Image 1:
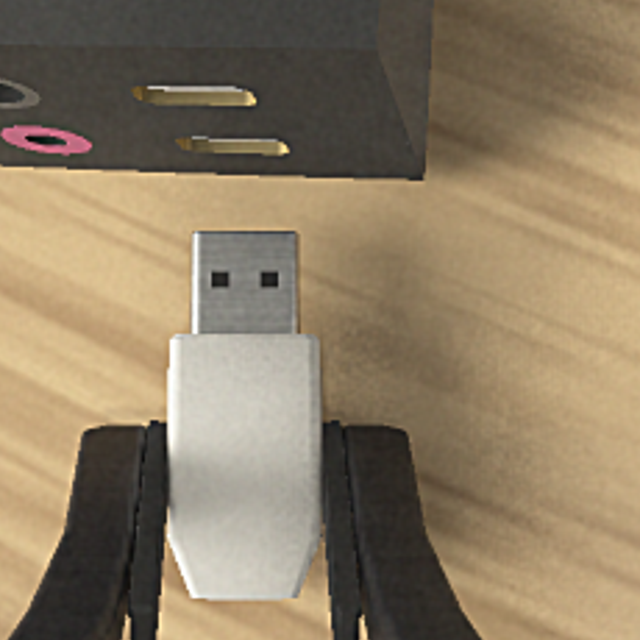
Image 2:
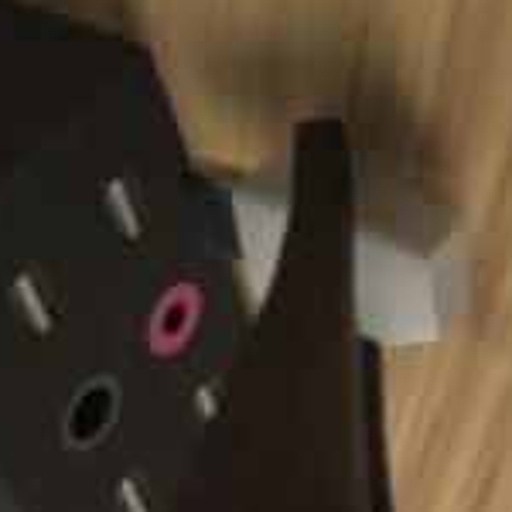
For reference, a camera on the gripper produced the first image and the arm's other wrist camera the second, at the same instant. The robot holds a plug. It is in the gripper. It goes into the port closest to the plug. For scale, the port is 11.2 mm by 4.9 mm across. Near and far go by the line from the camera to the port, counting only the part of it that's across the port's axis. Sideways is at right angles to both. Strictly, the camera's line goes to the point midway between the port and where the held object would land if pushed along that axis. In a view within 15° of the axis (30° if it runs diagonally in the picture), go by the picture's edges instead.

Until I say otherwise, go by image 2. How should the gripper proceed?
Tilt the plug's rear end 4° toward the bottom of the picture and 4° away from the viewer, pivoting on its tip. Roll it 13° anticlockwise, as seen from its rear end. Move the plug 4.6 mm toward the bottom of the picture and 1.5 mm toward the viewer. Then slide it straight in.
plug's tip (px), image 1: [244, 234]
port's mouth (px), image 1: [232, 146]
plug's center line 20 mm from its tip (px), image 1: [244, 430]
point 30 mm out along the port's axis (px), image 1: [202, 444]
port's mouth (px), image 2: [130, 212]
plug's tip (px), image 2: [198, 200]
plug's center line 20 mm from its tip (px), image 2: [325, 242]
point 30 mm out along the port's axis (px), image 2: [317, 299]
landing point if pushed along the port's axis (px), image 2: [153, 181]
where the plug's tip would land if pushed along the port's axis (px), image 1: [251, 159]
